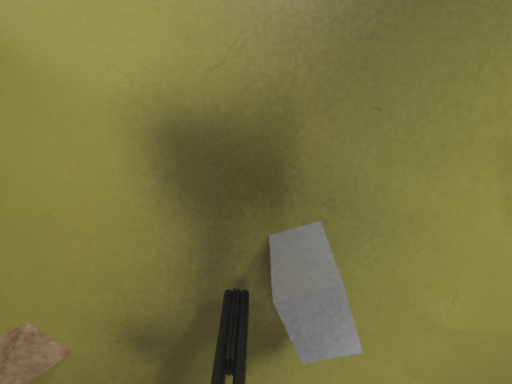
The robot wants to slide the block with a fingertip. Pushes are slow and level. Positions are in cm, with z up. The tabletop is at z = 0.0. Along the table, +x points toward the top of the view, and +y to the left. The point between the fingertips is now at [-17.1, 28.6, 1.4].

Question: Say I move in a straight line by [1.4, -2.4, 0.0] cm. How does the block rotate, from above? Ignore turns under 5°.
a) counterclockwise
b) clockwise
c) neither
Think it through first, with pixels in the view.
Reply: The push goes from [237, 296] to [289, 275].
In the view, it goes mostly right.
The center of mass is at [311, 288]. Projected to the push's height, it's at [309, 279].
The push's line passes above the center of mass.
Pushing right, above the center of mass, turns it clockwise.
Answer: b
